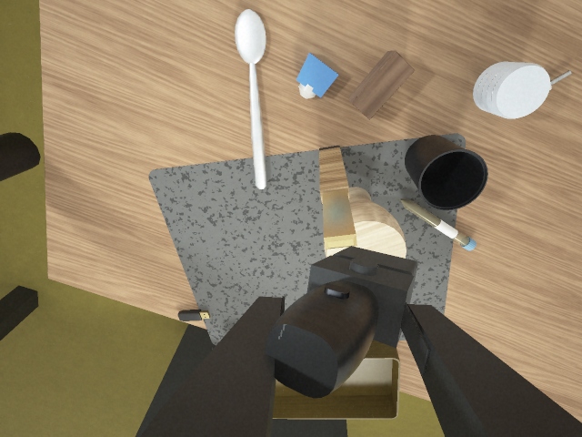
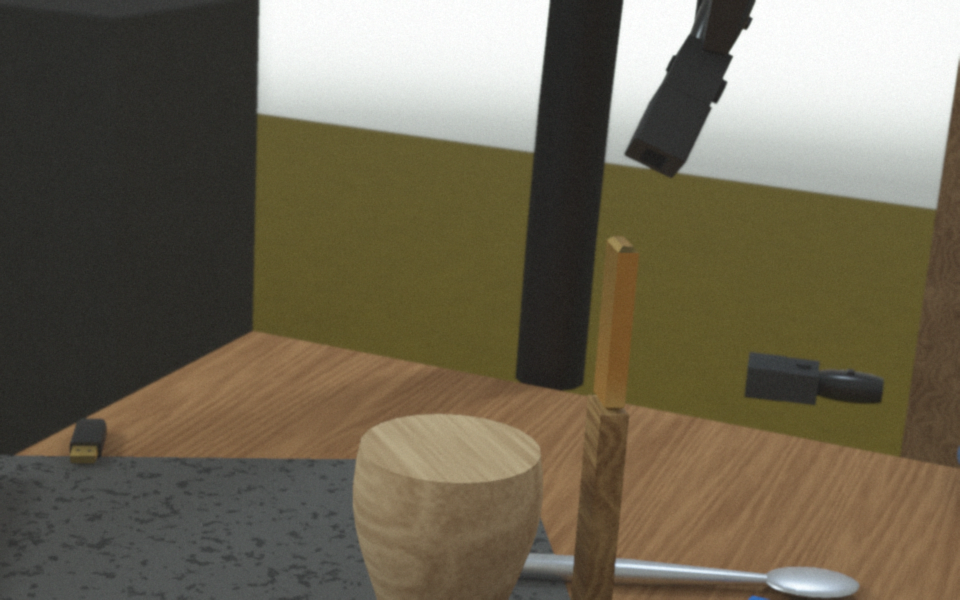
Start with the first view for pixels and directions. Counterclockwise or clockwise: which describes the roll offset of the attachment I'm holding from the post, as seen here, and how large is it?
Clockwise, 13°.
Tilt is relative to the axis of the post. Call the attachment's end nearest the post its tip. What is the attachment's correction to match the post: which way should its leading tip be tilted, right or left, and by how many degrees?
Left, 17 degrees
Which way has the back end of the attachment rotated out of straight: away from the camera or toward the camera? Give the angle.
Toward the camera, 29°
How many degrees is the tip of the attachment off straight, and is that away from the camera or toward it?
29°, away from the camera
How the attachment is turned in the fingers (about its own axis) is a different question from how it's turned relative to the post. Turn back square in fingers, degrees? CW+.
-6°
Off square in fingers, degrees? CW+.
+6°
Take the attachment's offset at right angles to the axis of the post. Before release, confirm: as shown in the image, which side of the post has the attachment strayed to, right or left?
Right
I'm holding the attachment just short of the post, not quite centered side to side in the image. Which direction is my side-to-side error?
Rightward.
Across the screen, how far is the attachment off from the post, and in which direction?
14.6 mm to the right
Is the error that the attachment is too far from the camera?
No
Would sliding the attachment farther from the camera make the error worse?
No
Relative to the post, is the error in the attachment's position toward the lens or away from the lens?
Toward the lens
